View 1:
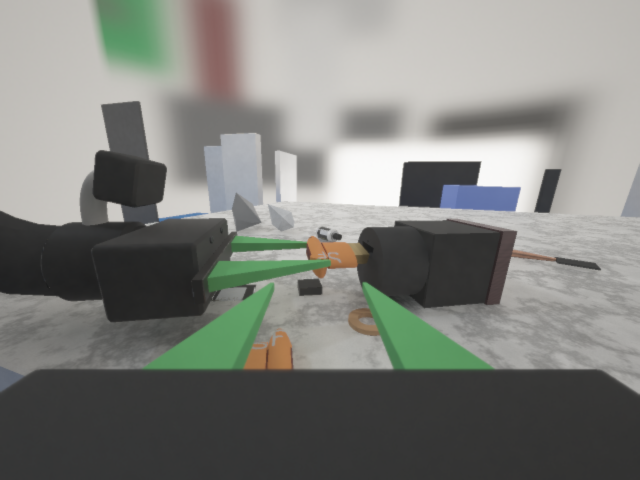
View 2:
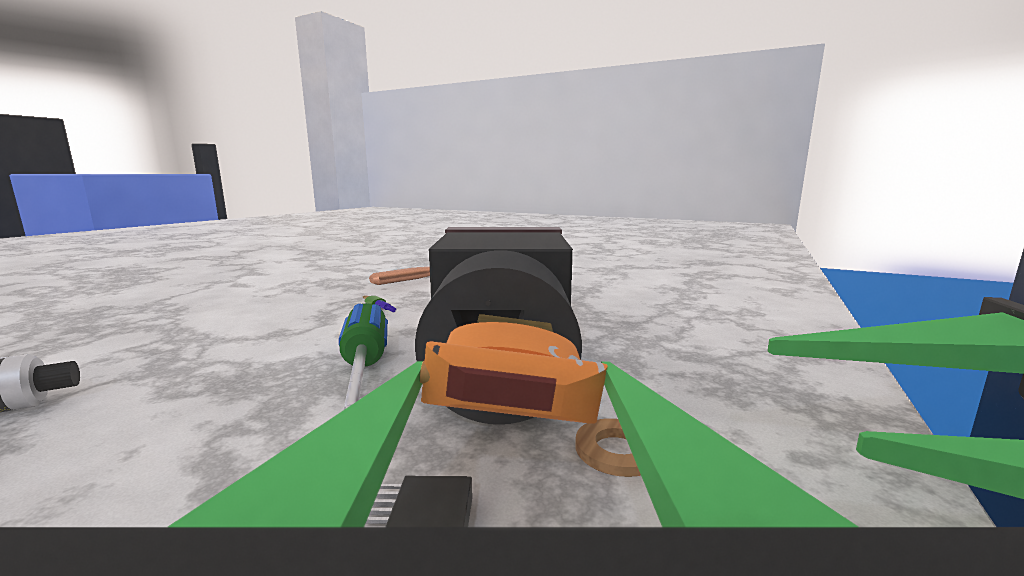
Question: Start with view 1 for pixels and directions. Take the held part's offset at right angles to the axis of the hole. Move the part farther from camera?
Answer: Yes

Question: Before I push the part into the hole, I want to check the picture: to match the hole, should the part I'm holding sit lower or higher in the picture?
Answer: higher

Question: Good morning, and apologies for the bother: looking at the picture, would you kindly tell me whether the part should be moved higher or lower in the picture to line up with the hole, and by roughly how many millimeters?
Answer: Higher, by 3 mm

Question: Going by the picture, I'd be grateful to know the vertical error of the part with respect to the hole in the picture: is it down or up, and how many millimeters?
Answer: Down, 3 mm

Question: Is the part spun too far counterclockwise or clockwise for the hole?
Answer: Clockwise
